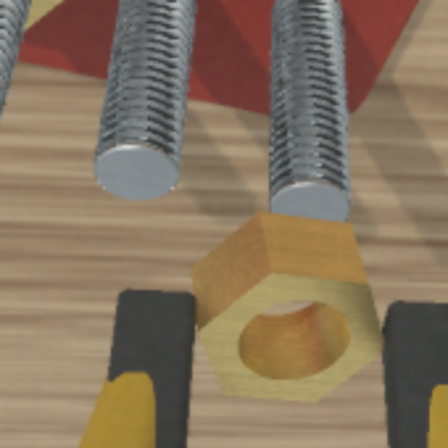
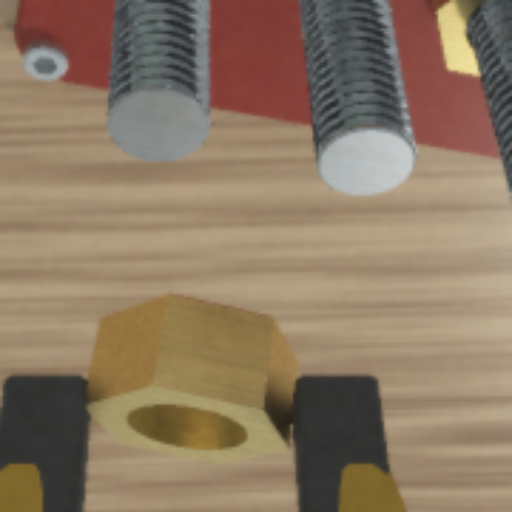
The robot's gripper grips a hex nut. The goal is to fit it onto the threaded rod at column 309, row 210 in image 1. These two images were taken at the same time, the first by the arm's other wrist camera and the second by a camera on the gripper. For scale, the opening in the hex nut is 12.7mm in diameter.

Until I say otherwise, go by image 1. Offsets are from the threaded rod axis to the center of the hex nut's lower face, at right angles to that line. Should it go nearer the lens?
No

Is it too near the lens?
Yes

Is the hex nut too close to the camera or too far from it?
Too close

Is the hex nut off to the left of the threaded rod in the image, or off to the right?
It's off to the left.

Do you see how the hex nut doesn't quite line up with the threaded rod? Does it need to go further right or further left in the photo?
It needs to go further right.

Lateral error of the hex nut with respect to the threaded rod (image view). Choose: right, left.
Left

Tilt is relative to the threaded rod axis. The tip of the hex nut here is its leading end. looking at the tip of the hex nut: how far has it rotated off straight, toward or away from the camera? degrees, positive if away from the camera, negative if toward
+11°

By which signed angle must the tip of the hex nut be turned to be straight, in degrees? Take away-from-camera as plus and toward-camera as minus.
-11°

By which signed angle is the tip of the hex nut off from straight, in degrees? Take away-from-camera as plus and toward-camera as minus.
+11°

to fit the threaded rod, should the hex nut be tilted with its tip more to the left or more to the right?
right
